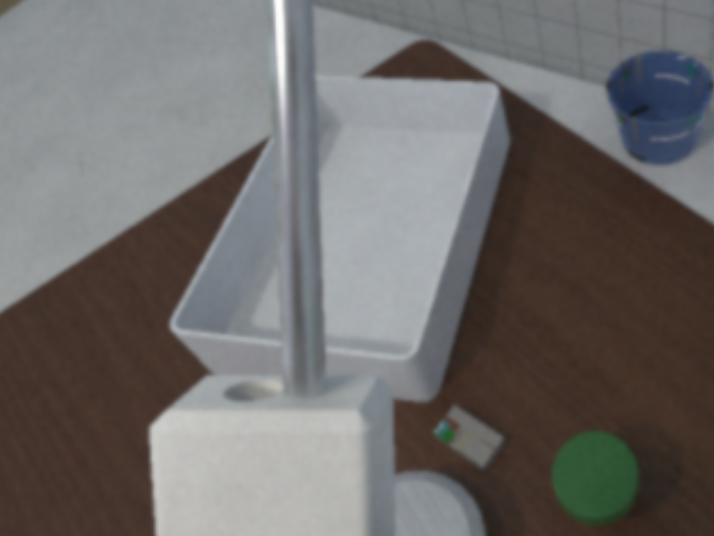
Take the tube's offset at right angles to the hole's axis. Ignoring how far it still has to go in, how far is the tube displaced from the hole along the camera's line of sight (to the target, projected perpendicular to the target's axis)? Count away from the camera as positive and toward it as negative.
-4 mm

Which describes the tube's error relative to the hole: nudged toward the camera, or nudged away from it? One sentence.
It's nudged toward the camera.

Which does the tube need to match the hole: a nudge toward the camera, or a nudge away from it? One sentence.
It needs a nudge away from the camera.

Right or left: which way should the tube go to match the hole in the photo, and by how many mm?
Left, 7 mm

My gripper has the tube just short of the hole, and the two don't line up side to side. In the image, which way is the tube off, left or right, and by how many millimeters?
Right, 7 mm
